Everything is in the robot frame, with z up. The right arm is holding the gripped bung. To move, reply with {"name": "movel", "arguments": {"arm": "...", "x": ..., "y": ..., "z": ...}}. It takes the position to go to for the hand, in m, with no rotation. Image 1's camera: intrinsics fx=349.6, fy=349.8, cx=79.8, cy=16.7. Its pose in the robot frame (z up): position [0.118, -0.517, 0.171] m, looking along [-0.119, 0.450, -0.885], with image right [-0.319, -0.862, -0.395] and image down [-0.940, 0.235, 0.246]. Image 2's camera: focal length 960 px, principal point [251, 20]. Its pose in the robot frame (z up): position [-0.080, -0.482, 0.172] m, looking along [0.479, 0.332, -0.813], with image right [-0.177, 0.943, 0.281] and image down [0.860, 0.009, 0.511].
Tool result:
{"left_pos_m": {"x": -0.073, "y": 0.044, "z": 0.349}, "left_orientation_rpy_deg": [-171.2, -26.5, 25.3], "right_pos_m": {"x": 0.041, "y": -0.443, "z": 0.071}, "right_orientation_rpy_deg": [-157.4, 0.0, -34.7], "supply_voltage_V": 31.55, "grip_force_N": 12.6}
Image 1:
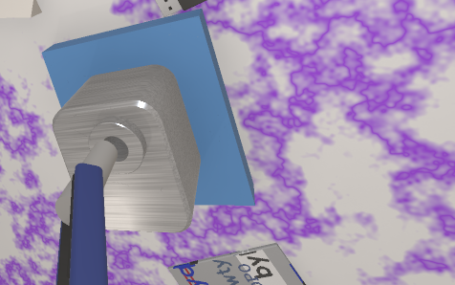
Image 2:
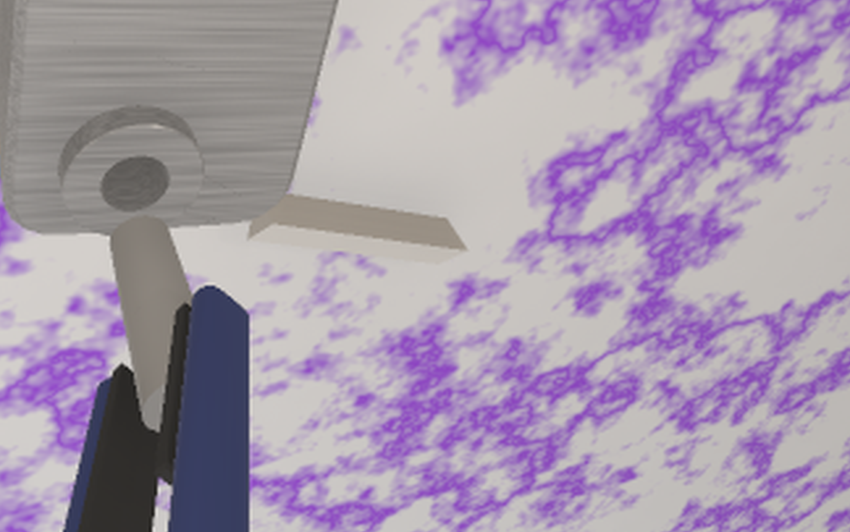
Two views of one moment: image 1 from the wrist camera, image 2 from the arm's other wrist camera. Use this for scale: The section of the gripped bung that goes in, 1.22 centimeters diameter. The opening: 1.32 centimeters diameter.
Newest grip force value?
12.6 N
